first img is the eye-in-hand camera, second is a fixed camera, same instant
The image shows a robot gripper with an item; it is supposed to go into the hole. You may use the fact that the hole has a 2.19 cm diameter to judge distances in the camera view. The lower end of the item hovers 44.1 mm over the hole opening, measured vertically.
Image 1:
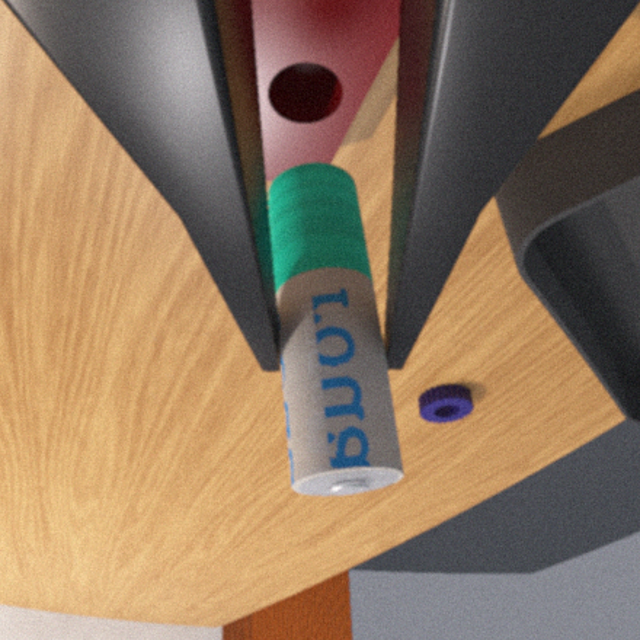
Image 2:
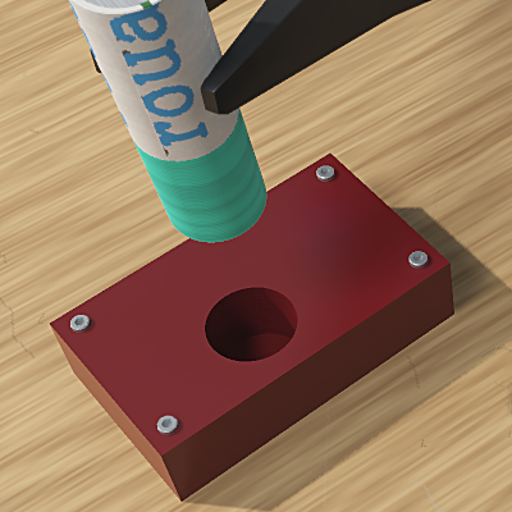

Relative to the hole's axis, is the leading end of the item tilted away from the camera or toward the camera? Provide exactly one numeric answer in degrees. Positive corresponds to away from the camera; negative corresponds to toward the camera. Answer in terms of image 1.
-7.8
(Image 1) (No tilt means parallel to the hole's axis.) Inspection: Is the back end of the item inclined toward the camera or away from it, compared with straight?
The back end is inclined 7.8° away from the camera.
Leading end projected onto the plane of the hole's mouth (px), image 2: (253, 326)
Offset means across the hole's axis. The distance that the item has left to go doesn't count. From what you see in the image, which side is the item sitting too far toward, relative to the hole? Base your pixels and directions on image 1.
The right
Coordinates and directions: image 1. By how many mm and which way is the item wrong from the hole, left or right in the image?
1 mm right
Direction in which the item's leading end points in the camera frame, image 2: [0.02, 0.42, 0.91]
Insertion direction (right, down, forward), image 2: [0.01, 0.56, 0.83]
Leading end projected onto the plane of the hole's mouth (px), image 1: (308, 94)
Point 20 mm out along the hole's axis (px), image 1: (306, 132)
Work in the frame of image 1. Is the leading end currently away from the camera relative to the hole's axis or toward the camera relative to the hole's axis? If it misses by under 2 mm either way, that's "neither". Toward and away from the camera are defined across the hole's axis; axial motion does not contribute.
neither
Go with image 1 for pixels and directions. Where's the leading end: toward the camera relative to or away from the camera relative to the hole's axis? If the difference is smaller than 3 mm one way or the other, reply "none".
none
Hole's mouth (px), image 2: (251, 323)
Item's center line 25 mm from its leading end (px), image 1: (323, 278)
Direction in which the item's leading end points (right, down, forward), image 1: [-0.11, -0.93, 0.36]
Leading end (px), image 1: (312, 191)
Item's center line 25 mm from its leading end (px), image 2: (188, 128)
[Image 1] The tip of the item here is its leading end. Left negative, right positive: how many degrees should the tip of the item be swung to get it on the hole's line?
3.7°
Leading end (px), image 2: (216, 200)
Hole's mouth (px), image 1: (305, 94)
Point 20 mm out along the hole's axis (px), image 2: (235, 270)
